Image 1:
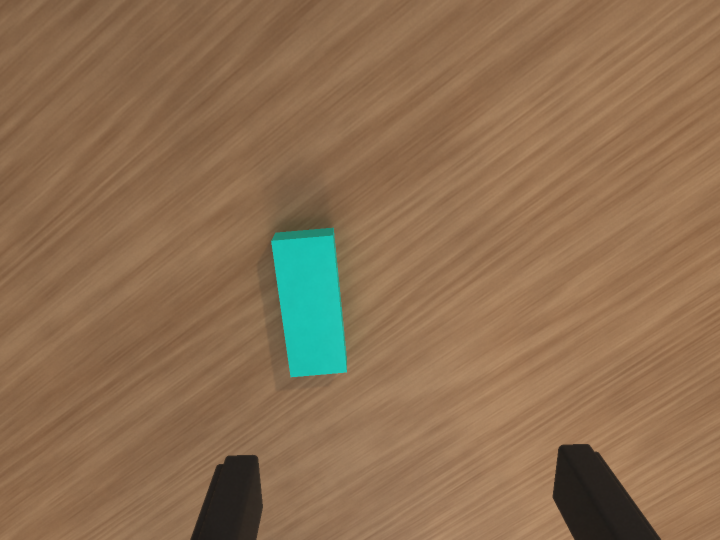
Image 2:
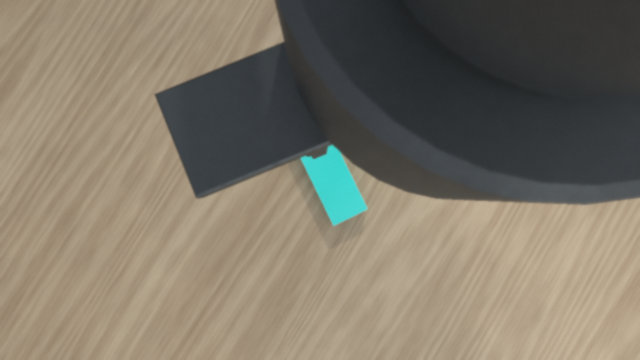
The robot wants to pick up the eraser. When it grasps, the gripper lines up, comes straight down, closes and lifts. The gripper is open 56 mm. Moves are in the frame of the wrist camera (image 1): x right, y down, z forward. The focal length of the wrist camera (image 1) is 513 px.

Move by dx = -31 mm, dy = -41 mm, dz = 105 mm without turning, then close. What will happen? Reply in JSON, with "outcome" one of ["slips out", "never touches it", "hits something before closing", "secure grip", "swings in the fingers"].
{"outcome": "secure grip"}

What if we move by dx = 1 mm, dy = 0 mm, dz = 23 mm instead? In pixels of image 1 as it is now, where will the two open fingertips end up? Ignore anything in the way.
(286, 440) and (523, 432)

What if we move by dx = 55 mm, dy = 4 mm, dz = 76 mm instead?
(466, 399) and (629, 394)

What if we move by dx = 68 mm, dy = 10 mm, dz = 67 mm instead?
(512, 426) and (685, 420)

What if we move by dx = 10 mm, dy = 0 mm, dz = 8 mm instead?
(318, 465) and (589, 456)
